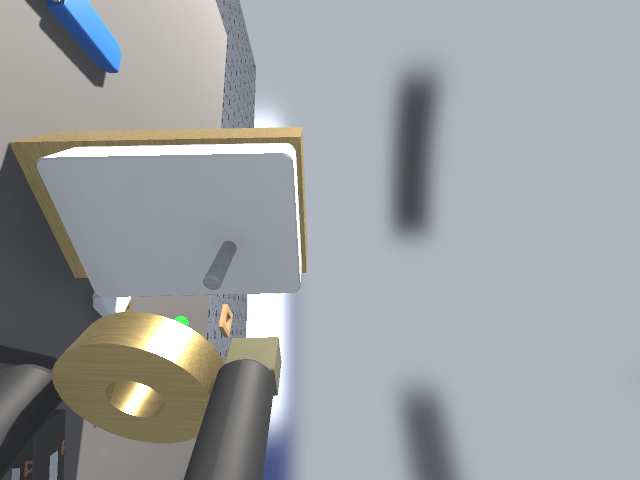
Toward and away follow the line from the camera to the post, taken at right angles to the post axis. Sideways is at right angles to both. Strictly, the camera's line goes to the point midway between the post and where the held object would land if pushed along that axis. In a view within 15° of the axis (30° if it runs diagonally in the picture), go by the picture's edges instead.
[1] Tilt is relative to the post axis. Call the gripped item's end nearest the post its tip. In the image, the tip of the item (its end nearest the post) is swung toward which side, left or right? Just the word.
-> right

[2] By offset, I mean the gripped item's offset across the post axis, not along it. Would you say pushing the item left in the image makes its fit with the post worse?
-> Yes

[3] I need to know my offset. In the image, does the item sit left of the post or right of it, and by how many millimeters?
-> Left of it, 3.4 mm

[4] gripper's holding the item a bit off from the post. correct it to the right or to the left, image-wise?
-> to the right

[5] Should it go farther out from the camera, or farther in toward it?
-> Farther in toward the camera, 6.7 mm.

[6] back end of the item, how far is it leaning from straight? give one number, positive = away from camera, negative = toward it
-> +3°

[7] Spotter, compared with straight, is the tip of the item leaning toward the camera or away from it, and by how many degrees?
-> Toward the camera, 3°

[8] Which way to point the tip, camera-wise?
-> Away from the camera.
